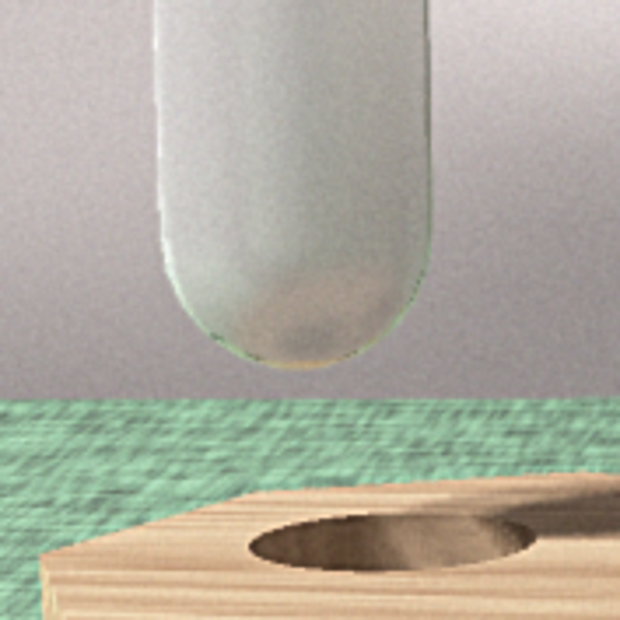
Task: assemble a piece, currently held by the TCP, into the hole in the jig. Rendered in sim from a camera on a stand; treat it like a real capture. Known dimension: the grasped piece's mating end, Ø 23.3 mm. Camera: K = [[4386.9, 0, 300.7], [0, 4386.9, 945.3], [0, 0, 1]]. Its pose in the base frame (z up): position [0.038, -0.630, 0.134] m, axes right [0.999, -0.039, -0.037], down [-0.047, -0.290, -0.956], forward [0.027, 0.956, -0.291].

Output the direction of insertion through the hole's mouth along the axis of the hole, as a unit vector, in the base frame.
[0.00, 0.00, -1.00]
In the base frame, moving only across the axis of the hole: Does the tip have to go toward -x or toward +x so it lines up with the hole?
+x
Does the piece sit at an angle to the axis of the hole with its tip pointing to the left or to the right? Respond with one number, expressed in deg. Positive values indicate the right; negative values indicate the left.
-1
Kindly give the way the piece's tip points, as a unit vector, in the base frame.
[-0.01, -0.04, -1.00]
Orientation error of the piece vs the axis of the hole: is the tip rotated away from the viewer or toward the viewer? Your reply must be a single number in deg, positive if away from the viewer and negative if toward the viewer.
-2
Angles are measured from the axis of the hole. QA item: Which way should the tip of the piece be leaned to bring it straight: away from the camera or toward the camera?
The tip should be leaned 2° away from the camera.
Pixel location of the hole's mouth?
(392, 541)
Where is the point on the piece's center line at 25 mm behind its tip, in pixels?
(293, 70)
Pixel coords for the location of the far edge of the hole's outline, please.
(390, 512)
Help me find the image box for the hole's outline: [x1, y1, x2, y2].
[249, 512, 536, 571]
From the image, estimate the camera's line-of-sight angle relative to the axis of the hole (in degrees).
78°
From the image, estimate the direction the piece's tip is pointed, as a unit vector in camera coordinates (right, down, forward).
[0.02, 0.97, 0.25]
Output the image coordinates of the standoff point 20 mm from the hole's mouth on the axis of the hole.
(385, 310)
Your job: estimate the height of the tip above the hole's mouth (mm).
14.9 mm
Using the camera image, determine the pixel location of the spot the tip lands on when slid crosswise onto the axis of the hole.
(387, 370)
